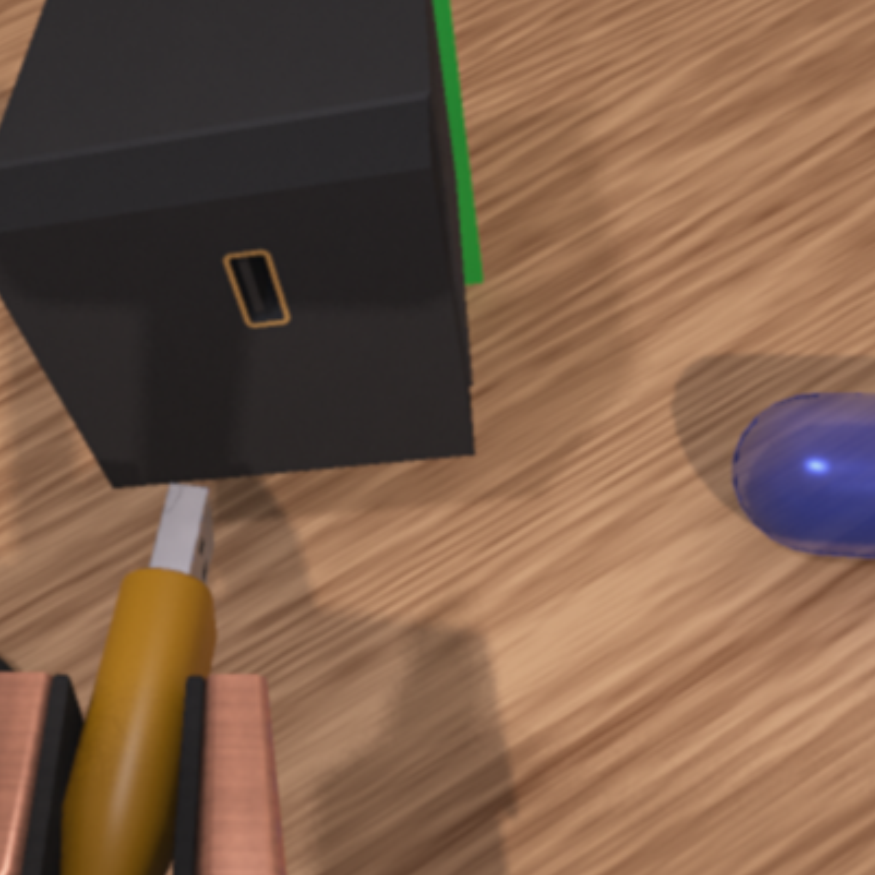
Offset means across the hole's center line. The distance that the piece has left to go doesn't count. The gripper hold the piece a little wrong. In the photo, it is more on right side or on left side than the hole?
Left side
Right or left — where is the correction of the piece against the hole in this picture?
Right
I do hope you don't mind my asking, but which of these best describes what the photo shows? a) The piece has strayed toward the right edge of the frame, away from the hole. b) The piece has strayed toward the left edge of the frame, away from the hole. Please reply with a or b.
b
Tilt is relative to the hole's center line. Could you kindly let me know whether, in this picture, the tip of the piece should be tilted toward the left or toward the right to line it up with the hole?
The tip should be tilted toward the left.
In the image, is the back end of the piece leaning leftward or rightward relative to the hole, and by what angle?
Leftward, 5°
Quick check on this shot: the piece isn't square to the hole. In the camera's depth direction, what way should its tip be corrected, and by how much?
Away from the camera, 2°
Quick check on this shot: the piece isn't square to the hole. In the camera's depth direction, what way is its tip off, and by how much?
Toward the camera, 2°
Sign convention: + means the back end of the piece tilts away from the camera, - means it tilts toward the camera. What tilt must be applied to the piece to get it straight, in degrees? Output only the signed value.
-2
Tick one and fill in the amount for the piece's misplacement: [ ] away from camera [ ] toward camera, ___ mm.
Away from camera, 1 mm
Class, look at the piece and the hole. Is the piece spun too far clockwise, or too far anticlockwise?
clockwise
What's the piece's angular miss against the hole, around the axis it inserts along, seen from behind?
13 degrees clockwise
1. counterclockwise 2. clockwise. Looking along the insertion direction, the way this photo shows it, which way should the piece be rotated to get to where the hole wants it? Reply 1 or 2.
1
